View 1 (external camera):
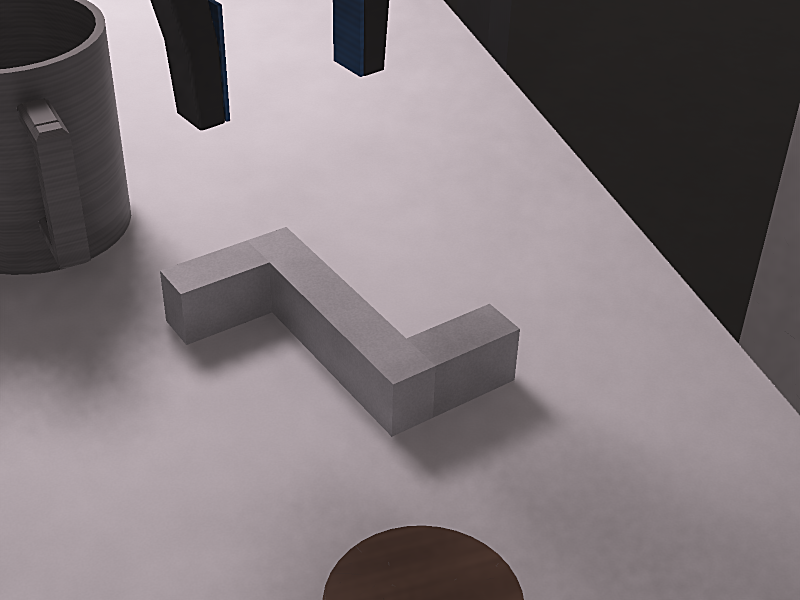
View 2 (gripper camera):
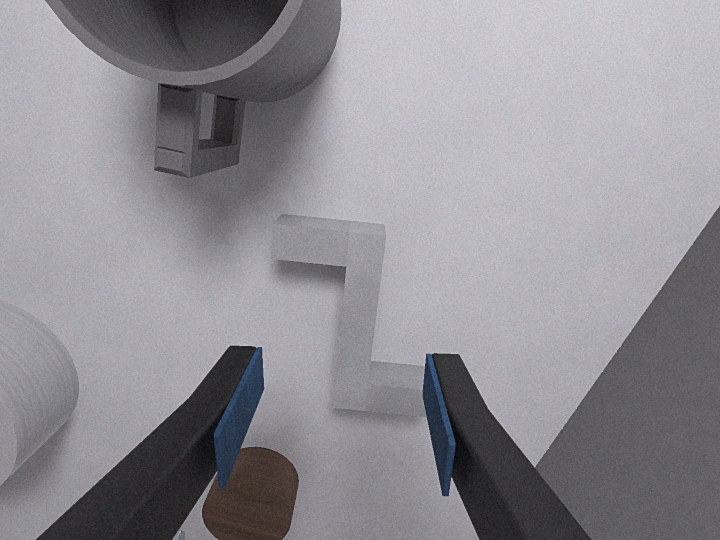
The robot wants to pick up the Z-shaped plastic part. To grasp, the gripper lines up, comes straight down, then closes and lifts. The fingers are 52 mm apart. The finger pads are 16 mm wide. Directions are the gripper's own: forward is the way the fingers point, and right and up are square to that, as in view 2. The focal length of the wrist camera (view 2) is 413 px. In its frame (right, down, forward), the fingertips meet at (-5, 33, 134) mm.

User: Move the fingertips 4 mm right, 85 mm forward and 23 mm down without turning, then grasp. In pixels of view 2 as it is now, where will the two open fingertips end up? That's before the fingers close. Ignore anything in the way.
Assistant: (311, 317) and (407, 321)

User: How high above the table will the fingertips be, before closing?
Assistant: 14 mm

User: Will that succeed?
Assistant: Yes.

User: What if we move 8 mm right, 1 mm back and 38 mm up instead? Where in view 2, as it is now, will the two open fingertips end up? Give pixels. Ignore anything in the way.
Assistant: (285, 258) and (463, 265)

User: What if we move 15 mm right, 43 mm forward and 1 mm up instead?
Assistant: (323, 310) and (447, 315)
